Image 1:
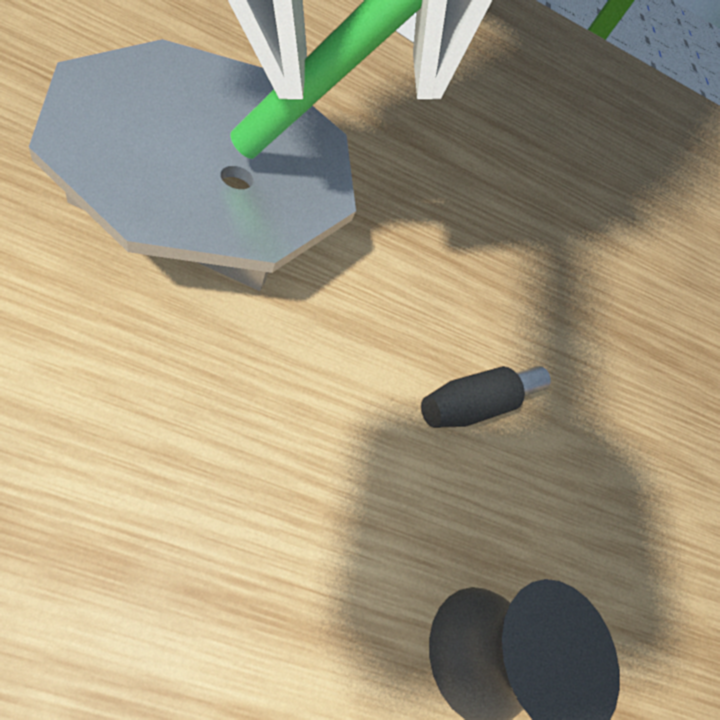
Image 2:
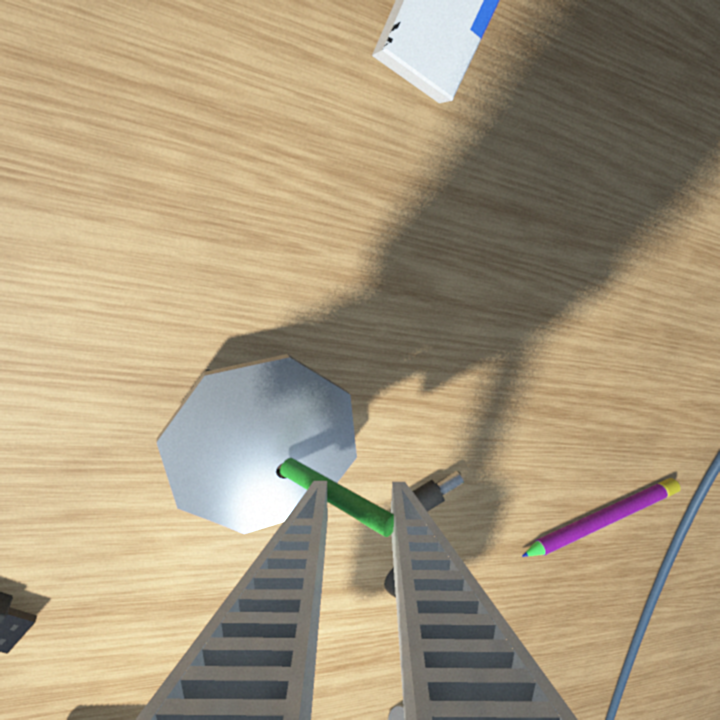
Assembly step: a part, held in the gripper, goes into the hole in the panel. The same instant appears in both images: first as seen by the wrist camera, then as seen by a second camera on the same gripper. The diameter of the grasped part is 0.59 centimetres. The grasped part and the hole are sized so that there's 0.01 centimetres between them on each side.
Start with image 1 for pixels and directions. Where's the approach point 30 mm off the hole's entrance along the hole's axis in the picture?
[264, 8]

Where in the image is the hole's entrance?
[237, 177]

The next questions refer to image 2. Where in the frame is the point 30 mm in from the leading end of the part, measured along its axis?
[363, 510]

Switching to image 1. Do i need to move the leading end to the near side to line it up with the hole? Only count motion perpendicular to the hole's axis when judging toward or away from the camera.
yes

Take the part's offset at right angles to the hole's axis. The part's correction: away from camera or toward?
Toward the camera.

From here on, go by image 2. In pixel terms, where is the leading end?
[287, 466]

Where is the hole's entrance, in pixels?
[285, 470]

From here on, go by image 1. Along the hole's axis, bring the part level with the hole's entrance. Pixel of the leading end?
[240, 162]

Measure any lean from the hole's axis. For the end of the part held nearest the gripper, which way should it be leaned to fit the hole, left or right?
left

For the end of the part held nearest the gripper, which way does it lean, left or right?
right

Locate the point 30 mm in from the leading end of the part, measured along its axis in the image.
[366, 28]

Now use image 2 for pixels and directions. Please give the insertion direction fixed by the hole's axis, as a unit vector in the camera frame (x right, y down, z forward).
[-0.33, -0.37, 0.87]

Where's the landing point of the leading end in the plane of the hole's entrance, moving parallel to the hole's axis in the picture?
[285, 459]

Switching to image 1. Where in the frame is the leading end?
[243, 144]

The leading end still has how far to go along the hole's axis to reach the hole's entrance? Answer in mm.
4.3 mm

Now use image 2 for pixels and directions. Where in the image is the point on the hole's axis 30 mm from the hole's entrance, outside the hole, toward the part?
[308, 536]
